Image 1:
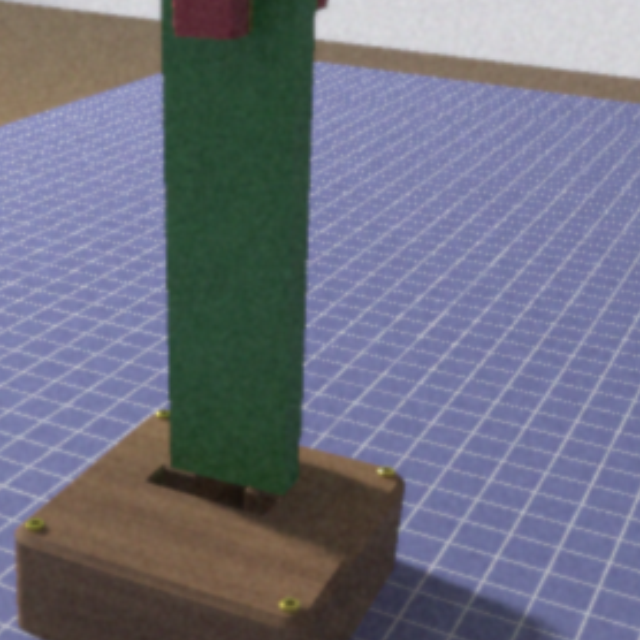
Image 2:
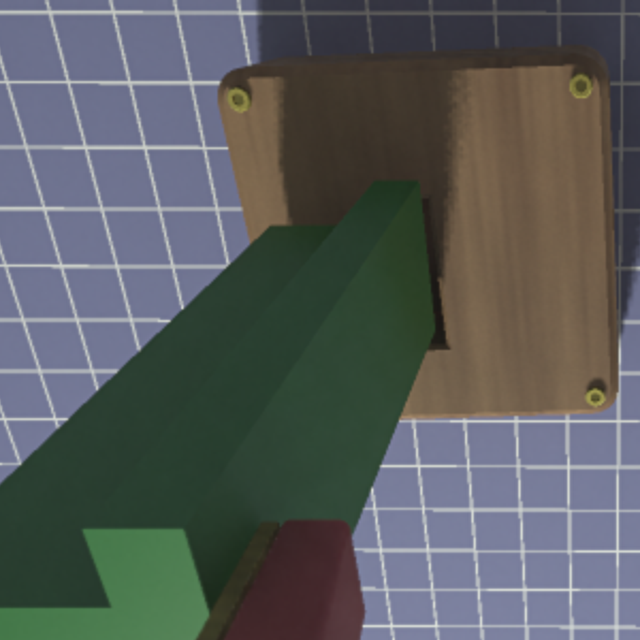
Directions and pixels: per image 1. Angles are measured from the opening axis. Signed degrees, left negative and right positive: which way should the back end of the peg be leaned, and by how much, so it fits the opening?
+3°
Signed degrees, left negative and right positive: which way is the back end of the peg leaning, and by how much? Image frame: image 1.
-3°
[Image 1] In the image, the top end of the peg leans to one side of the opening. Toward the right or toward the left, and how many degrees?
Toward the left, 3°
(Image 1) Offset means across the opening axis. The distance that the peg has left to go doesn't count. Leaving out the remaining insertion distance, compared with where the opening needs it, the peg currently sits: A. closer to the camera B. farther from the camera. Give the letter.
A
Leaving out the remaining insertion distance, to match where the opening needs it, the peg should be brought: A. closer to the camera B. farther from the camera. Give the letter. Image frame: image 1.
B
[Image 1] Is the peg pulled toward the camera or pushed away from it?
pulled
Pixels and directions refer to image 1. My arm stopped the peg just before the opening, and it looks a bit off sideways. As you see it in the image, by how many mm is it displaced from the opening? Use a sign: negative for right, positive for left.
-6 mm
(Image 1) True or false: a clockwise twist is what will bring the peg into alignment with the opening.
False
